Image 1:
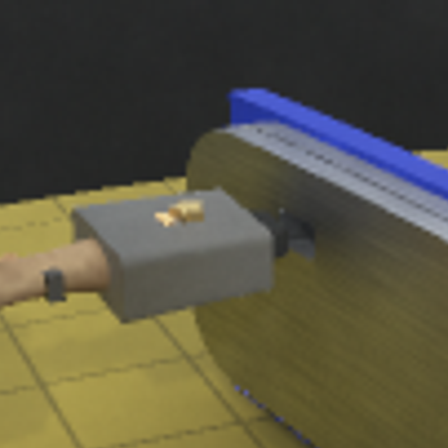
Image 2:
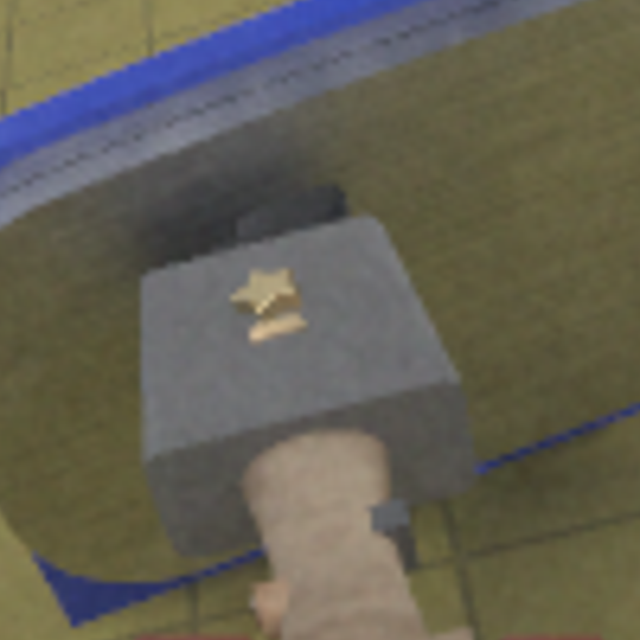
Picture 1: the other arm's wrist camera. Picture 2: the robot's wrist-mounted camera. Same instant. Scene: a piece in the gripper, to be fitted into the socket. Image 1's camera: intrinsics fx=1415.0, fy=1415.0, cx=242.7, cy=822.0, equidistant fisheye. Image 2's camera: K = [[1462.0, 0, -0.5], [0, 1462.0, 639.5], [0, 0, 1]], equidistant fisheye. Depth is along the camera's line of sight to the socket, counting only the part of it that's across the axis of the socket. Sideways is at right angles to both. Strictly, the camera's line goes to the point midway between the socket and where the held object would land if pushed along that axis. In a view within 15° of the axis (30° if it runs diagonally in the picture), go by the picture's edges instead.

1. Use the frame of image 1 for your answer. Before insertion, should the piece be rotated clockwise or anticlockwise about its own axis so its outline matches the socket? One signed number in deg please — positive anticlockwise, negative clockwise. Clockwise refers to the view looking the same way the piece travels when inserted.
3

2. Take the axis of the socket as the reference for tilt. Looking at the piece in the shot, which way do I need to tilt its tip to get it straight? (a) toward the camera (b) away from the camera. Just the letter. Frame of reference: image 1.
b

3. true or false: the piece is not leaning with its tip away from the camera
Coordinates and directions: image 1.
true

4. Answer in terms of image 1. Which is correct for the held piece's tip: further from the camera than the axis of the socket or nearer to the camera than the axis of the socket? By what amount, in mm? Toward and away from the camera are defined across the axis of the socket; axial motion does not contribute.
5 mm further

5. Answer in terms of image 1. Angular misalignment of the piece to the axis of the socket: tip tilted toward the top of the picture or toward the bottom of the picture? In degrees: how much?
2 degrees down

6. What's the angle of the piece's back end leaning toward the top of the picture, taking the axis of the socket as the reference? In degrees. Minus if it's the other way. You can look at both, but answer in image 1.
2

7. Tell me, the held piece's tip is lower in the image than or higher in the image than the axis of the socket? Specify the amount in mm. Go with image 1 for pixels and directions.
1 mm higher
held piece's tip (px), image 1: (275, 232)
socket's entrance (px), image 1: (296, 234)
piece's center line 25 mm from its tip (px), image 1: (146, 254)
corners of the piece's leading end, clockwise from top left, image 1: (264, 208), (288, 228), (287, 257), (263, 236)
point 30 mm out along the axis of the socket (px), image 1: (147, 266)
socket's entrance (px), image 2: (295, 226)
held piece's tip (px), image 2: (260, 256)
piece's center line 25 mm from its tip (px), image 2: (298, 406)
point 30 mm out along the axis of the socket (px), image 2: (385, 391)
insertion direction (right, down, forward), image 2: [-0.11, -0.70, 0.71]
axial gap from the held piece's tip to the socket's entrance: 2 mm
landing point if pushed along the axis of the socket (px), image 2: (257, 248)
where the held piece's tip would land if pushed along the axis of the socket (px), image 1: (283, 231)

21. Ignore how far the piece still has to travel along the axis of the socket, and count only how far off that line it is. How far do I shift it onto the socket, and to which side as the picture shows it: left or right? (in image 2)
5 mm to the right

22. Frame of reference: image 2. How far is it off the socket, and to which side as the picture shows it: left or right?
5 mm to the left
